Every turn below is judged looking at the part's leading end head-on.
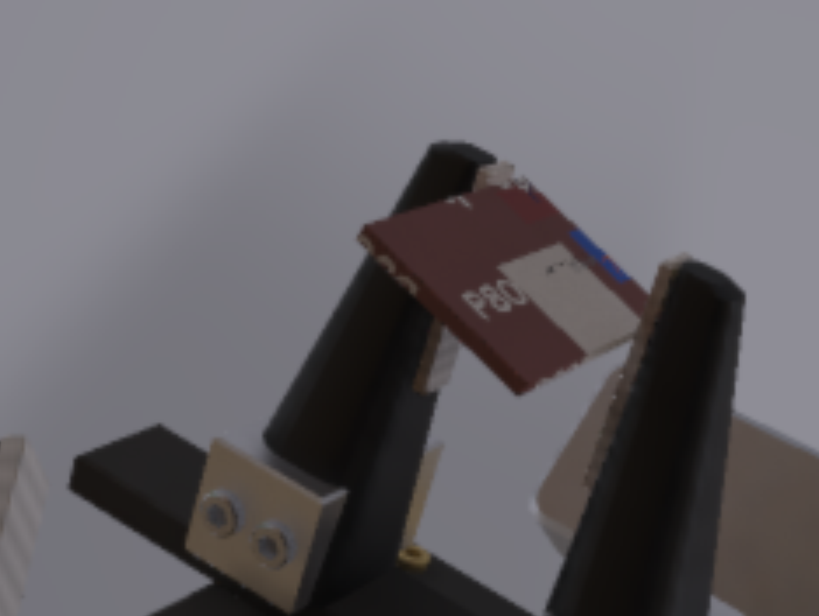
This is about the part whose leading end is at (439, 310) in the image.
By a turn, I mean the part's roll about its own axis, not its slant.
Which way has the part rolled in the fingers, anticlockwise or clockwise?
clockwise

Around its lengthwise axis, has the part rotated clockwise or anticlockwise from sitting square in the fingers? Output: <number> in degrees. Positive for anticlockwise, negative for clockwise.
-17
